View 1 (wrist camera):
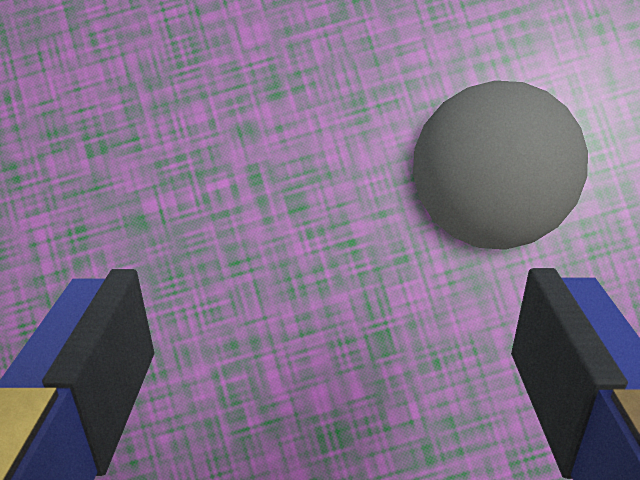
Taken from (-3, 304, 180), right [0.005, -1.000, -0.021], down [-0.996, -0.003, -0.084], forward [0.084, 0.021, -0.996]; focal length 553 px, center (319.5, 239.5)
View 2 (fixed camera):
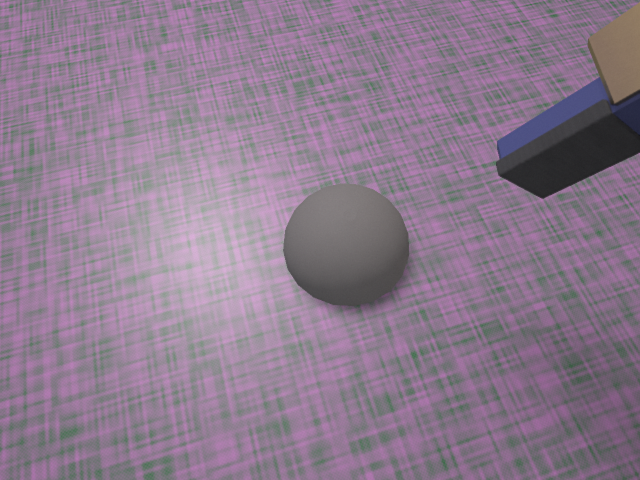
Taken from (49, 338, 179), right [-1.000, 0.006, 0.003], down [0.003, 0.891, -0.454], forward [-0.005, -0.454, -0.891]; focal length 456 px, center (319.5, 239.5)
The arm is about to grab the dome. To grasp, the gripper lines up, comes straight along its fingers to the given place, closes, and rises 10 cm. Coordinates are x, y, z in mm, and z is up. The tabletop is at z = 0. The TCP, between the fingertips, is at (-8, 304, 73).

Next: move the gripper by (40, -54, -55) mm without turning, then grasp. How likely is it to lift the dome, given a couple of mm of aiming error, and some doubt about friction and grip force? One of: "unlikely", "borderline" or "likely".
borderline
